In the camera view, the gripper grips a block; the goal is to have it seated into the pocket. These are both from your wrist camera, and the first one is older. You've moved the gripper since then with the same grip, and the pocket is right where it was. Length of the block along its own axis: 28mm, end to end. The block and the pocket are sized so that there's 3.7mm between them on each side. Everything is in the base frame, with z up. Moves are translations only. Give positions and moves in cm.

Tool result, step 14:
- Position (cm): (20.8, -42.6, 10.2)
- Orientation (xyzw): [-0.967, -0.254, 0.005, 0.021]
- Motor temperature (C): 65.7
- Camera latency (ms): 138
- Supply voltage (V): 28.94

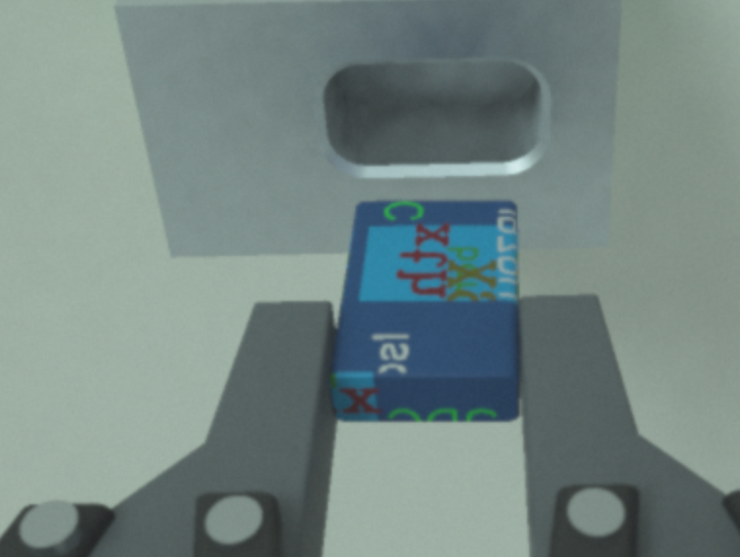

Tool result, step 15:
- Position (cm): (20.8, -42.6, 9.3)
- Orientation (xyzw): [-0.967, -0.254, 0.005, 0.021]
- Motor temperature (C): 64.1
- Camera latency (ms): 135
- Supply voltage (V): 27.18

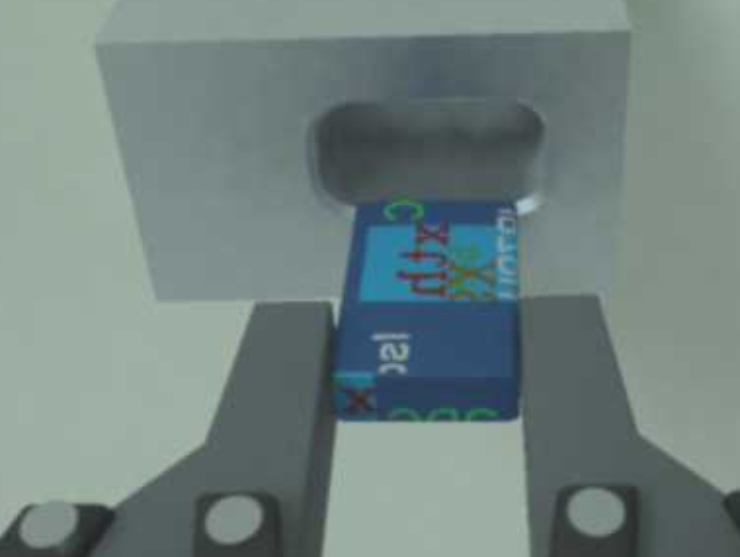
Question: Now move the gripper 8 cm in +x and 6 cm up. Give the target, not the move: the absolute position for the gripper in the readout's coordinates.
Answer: (28.8, -42.6, 15.3)
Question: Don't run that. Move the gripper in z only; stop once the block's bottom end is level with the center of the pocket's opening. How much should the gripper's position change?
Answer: (0.0, 0.0, -0.1)
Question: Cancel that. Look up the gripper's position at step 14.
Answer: (20.8, -42.6, 10.2)
